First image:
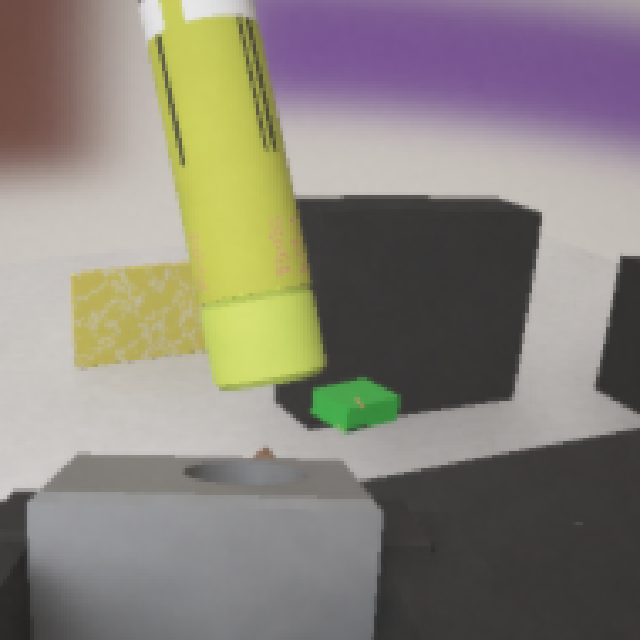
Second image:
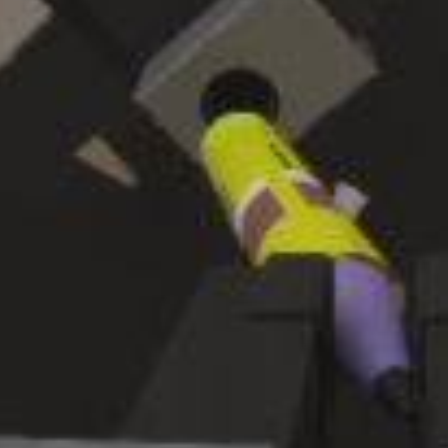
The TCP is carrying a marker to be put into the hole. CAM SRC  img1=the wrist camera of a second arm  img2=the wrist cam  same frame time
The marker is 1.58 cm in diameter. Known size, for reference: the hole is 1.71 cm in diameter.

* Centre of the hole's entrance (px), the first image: x=245, y=472
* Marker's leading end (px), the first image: x=271, y=381
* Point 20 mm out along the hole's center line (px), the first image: x=250, y=325
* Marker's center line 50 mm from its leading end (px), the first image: x=203, y=38
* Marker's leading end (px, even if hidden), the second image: x=239, y=149
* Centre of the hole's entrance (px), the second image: x=240, y=106
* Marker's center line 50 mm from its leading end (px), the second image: x=283, y=217
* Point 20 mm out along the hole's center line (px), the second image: x=237, y=138
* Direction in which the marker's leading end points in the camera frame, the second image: [-0.28, -0.34, 0.90]
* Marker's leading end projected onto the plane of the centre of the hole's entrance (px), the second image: x=241, y=128
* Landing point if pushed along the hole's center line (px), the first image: x=268, y=468
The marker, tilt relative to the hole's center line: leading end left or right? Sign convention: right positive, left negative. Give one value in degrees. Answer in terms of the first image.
12
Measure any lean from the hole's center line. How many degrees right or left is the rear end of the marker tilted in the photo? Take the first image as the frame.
12° left.
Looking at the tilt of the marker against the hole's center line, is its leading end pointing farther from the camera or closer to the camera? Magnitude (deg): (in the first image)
0°
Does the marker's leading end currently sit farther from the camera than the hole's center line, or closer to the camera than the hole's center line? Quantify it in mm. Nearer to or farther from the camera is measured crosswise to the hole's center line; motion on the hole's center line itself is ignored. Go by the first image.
Farther, 4 mm
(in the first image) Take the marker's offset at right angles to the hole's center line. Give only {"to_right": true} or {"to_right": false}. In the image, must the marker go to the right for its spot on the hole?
{"to_right": false}
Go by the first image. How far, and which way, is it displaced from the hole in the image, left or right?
3 mm right
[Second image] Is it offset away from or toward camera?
Away
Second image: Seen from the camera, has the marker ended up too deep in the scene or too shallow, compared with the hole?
Too deep
